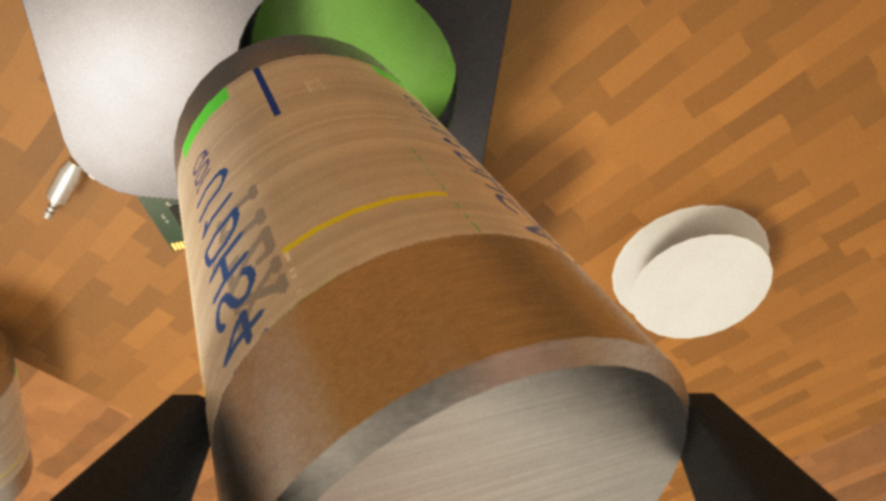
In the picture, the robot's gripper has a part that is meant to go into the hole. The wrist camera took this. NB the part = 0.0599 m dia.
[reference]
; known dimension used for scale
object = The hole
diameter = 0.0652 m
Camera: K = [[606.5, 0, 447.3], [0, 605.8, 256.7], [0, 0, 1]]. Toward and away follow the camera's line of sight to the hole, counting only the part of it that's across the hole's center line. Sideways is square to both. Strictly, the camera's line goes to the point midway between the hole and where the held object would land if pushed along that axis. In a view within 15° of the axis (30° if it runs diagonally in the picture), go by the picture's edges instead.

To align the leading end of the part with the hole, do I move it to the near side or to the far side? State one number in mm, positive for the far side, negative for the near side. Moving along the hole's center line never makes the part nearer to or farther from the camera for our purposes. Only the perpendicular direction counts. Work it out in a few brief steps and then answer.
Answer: Leading end at [303, 154], hole at [348, 89]
Gap along the axis ≈ 36.3 mm
Pushed straight in, it lands at [324, 94]
Its miss has a component of 13.5 px to the far side
Scale that way ≈ 3.1 px/mm
Offset = 13.5 / 3.1 = 4.4 mm
Answer: -4.4

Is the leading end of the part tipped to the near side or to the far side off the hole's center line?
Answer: far side

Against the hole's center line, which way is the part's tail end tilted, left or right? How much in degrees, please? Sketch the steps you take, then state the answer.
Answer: Leading end at [303, 154]
50 mm back along its center line: [358, 265]
If it were straight, that would be at [257, 283]
The difference has a component of 90.8 px right
At about 5.38 px/mm, that's 90.8 / 5.38 = 16.9 mm
Its tail end leans asin(16.9 / 50) = 20° that way, so its leading end points left
Answer: 20° right

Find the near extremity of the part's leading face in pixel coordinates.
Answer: [329, 45]

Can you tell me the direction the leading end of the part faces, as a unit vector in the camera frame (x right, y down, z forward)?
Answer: [-0.39, -0.55, 0.74]

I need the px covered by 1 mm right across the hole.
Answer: 3.5

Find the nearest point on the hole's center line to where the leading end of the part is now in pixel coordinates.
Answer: [331, 147]

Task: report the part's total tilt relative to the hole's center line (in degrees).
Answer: 22
